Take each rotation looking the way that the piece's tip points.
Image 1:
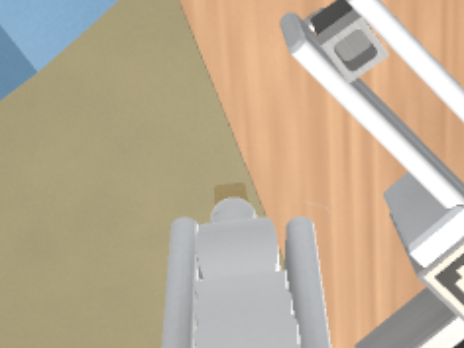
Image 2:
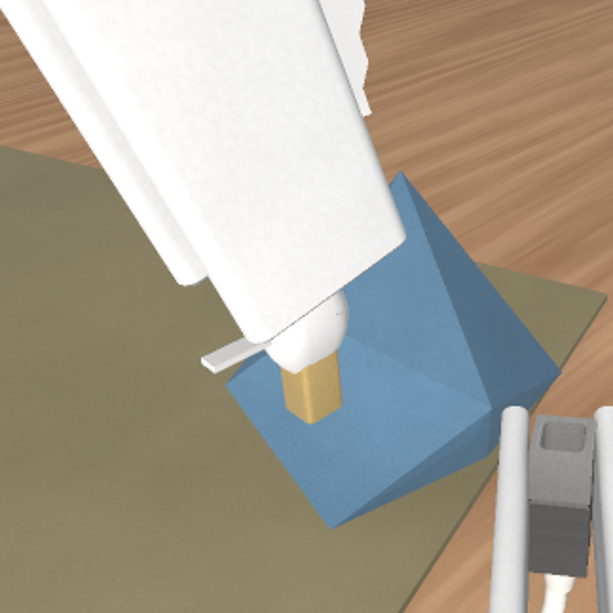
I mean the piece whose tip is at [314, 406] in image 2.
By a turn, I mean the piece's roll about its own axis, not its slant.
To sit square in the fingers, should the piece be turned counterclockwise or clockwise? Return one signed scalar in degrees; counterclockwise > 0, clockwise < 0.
-6
